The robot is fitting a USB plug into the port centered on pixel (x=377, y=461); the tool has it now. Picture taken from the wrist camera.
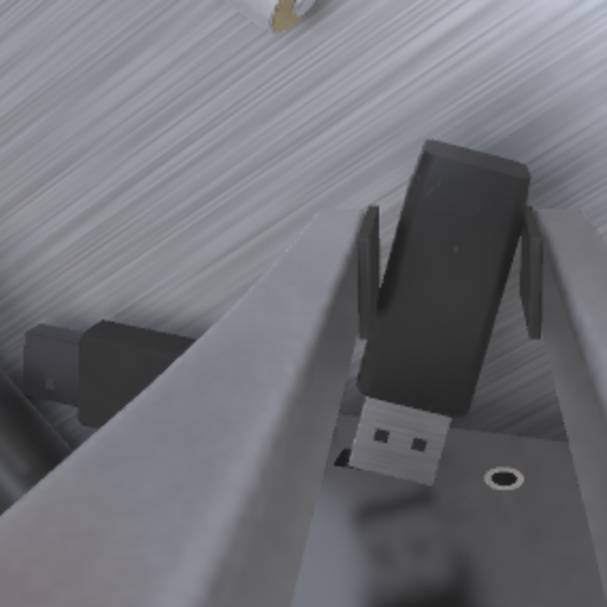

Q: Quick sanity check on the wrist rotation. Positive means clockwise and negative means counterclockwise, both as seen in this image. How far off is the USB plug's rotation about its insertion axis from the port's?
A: -14°

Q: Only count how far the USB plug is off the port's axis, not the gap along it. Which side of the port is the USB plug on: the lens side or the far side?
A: the lens side

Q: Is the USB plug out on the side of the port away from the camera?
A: No

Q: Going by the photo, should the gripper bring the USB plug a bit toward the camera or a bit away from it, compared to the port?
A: A bit away from the camera, 6 mm.

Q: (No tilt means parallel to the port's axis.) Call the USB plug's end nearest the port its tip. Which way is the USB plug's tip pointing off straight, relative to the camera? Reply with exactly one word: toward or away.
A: away

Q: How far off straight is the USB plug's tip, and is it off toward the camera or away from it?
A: 2°, away from the camera

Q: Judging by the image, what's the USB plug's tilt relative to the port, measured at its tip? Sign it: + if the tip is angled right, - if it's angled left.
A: -15°

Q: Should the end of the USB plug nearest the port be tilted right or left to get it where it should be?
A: right

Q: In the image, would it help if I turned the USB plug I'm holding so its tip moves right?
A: Yes

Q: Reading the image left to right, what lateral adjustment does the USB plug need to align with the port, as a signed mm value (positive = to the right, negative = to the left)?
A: -2 mm
